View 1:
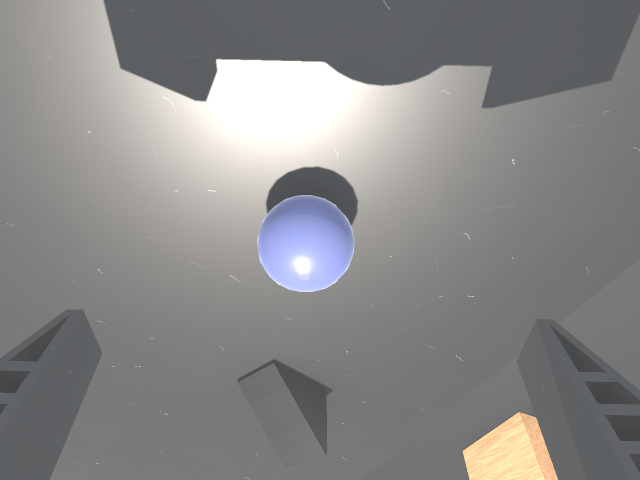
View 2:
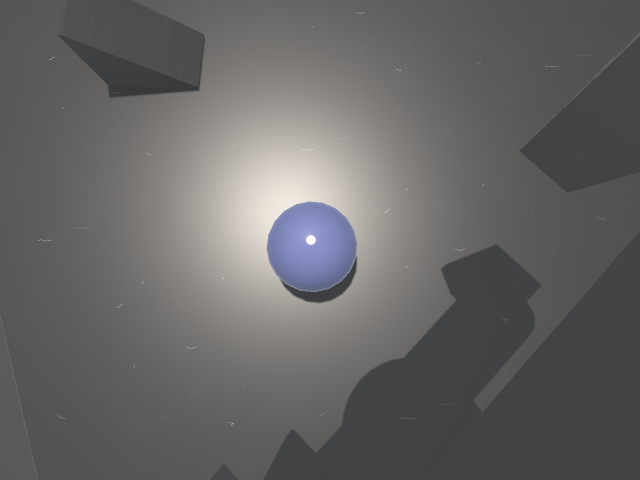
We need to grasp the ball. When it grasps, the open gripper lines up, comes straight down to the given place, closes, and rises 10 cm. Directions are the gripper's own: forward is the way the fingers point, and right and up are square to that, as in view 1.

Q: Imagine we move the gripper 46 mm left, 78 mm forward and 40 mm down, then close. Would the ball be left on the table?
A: Yes.

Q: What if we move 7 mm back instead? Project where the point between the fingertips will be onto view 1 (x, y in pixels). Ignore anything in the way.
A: (309, 360)

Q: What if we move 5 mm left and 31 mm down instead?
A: (293, 406)

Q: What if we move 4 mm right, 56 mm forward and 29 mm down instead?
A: (322, 271)

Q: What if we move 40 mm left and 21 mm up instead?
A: (127, 272)

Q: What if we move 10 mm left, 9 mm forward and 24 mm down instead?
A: (277, 364)
